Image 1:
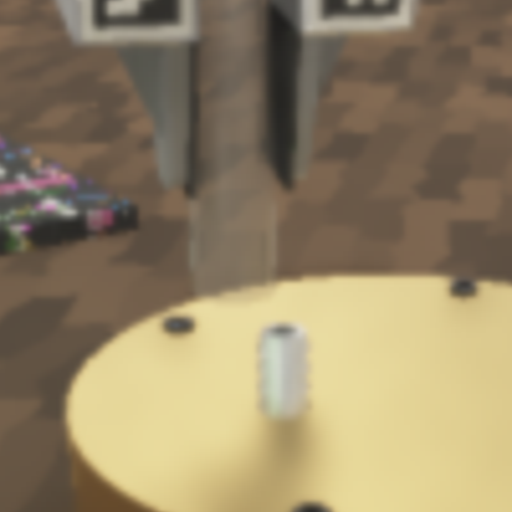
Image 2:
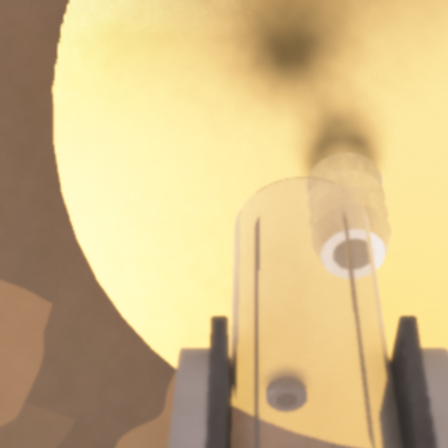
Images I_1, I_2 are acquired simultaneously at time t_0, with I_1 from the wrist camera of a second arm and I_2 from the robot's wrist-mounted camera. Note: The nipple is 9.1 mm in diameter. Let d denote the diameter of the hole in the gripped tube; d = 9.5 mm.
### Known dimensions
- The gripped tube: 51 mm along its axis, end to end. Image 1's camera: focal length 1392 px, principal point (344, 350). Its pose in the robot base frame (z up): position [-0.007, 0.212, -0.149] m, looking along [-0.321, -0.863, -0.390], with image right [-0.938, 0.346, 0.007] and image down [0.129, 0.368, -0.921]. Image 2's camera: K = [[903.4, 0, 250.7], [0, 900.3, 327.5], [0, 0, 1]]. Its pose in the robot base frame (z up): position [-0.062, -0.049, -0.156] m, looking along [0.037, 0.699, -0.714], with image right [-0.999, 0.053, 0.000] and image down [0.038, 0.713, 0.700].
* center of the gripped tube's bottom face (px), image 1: (234, 290)
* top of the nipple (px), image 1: (283, 330)
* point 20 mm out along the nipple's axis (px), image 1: (281, 210)
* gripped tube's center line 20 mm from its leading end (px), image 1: (230, 170)
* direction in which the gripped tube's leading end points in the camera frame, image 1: [0.00, 0.92, 0.39]
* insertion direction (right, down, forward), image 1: [-0.01, 0.92, 0.39]
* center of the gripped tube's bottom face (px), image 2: (301, 231)
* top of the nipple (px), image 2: (353, 254)
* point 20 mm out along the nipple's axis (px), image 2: (370, 389)
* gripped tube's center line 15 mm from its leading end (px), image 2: (307, 335)
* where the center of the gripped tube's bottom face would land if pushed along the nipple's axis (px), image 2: (299, 202)
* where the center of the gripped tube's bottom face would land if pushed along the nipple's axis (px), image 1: (234, 318)
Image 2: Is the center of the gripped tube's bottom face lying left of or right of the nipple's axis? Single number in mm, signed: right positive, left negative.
-5.2
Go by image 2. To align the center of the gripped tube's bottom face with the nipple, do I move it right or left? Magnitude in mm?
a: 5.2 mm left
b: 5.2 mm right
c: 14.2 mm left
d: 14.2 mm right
b
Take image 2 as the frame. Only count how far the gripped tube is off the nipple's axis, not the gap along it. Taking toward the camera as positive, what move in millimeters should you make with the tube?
-7.9 mm
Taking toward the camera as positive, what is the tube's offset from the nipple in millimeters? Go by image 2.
7.9 mm
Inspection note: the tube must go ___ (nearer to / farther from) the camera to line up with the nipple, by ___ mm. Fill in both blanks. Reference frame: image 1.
Nearer to, 5.5 mm
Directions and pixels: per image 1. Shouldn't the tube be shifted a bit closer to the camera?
Yes
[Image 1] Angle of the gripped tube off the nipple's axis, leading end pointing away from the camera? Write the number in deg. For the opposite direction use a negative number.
0
